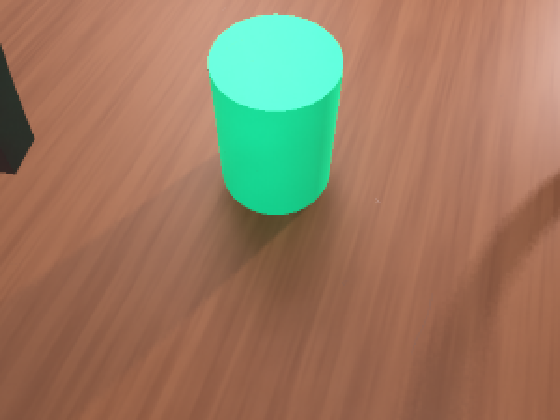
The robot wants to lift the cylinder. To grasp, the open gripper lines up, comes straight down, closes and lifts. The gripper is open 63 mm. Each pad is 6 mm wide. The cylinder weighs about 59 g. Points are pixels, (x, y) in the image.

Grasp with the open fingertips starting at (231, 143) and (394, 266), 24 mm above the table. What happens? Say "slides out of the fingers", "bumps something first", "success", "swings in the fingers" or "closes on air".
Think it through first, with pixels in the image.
Way in: a finger hits the cylinder at (230, 71).
Answer: bumps something first
